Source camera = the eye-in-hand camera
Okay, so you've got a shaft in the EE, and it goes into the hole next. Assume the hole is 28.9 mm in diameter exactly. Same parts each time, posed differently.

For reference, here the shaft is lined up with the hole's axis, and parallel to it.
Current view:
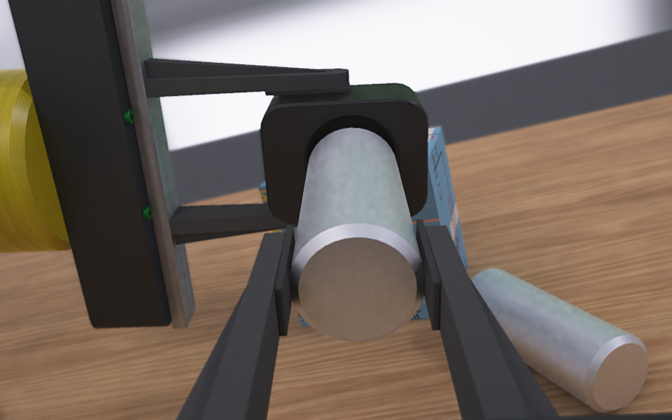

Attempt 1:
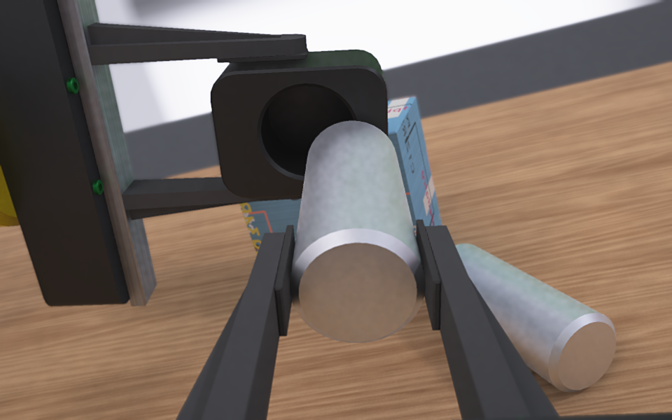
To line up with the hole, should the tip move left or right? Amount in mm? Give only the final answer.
13.9 mm left
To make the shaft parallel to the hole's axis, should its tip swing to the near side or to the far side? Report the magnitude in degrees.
0°
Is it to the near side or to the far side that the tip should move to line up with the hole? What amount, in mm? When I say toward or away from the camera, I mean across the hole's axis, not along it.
7.9 mm to the near side
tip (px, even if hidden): [352, 161]
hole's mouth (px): [308, 133]
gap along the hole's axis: 1.2 mm

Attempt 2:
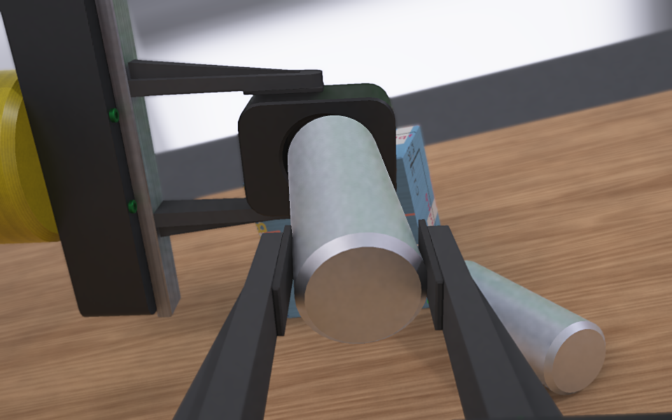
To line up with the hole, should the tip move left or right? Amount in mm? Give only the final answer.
2.5 mm left
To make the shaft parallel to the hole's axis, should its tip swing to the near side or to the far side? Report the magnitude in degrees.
4° to the far side
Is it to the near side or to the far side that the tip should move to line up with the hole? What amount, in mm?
6.8 mm to the far side
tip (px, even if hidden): [332, 156]
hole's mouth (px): [324, 158]
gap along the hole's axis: 18.0 mm

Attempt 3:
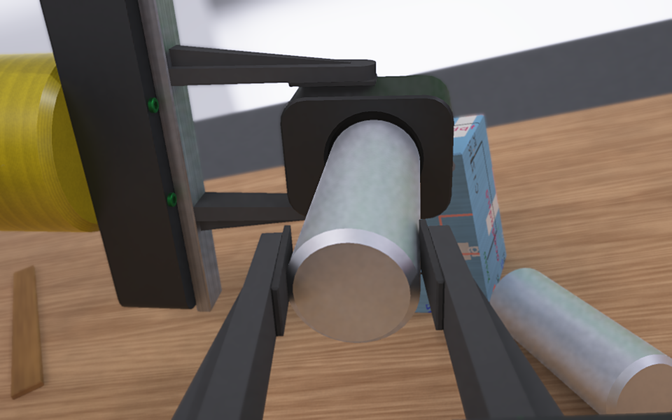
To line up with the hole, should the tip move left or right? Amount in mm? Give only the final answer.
0.5 mm left
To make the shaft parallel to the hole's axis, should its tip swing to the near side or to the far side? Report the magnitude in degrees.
0°
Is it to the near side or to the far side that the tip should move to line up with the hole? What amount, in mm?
0.2 mm to the far side
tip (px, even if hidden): [374, 161]
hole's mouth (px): [373, 159]
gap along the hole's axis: 1.5 mm

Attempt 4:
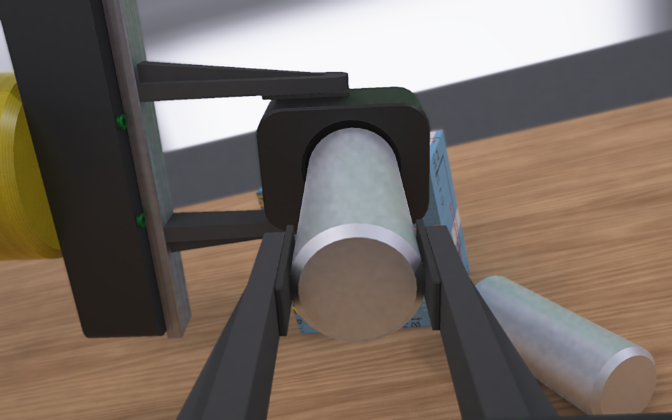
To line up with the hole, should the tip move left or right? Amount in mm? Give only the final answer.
0.4 mm left
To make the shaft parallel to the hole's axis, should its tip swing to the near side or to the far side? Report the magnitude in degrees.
0°
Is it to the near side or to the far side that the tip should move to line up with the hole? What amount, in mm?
0.0 mm
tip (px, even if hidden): [352, 169]
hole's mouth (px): [351, 169]
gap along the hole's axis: 0.2 mm

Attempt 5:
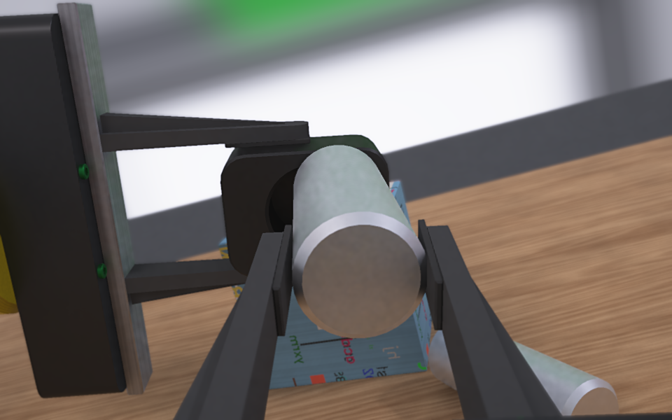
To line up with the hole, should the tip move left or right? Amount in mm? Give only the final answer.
8.7 mm left
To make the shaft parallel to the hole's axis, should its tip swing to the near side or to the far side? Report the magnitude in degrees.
0°
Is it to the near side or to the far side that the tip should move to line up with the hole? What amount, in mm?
7.0 mm to the far side
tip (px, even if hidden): [337, 187]
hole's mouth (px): [314, 212]
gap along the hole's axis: 0.3 mm

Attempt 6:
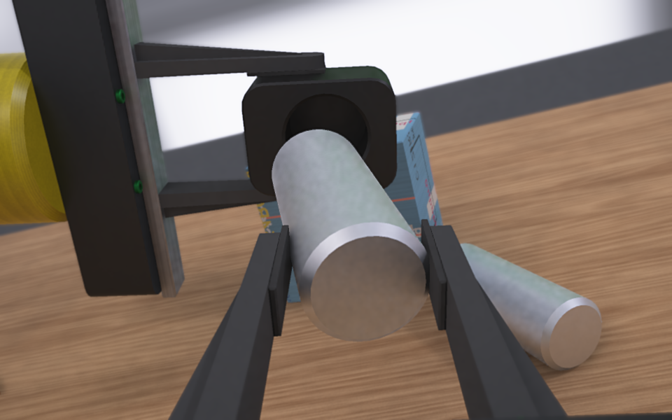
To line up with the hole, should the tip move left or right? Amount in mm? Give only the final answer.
2.2 mm right
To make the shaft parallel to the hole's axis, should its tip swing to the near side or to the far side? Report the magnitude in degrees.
2° to the near side
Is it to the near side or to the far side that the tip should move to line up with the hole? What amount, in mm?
3.3 mm to the near side
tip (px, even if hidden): [316, 171]
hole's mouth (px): [326, 138]
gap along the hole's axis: 25.6 mm
